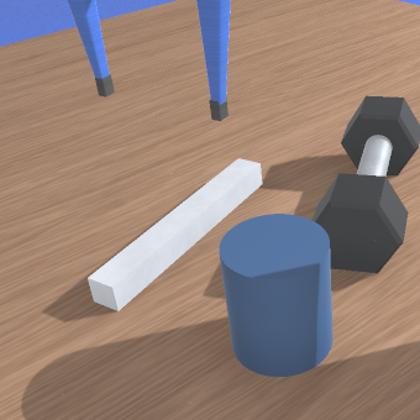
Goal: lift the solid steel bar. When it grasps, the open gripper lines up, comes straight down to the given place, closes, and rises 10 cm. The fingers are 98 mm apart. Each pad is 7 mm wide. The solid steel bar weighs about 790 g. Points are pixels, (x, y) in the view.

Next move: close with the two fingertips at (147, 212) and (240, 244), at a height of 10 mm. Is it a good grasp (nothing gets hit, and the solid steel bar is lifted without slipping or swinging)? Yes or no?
Yes
